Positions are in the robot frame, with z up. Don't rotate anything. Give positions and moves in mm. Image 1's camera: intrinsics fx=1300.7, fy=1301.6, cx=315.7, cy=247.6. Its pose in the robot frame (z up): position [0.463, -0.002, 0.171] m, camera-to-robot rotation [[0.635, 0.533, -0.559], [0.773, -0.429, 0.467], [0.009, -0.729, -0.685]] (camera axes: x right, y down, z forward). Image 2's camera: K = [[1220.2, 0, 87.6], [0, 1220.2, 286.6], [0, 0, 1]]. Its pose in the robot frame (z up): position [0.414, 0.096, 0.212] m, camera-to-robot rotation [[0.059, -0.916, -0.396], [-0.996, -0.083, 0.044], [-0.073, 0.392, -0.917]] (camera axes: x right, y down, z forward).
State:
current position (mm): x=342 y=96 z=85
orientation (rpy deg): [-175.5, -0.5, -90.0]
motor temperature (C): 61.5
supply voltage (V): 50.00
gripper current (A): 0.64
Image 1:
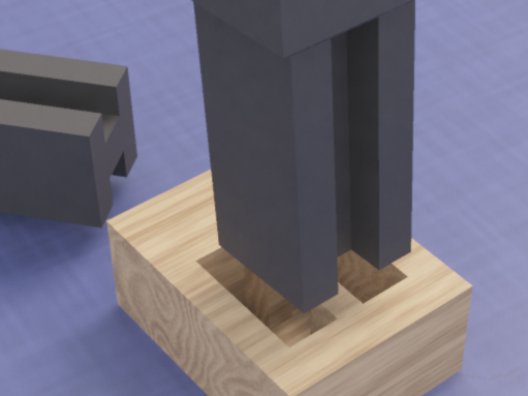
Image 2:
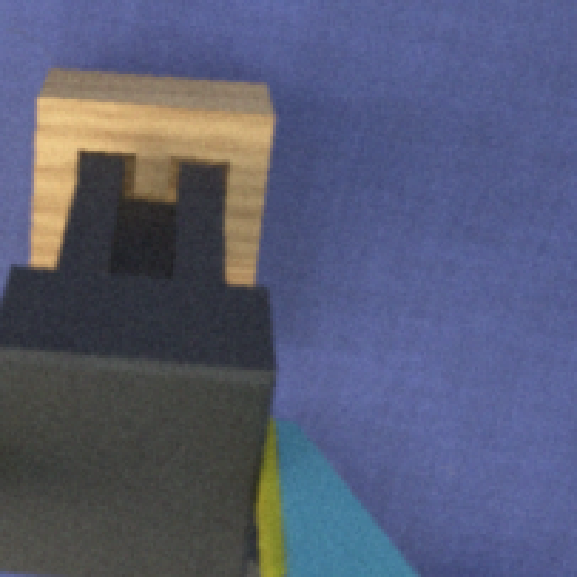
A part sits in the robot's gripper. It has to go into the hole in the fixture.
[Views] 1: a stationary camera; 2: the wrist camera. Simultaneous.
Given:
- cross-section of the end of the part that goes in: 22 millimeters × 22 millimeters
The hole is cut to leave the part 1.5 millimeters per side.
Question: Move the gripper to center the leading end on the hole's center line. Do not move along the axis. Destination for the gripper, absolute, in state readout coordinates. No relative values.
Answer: x=339 y=96 z=85
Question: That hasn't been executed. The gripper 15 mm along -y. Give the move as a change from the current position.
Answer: x=0 y=-15 z=0
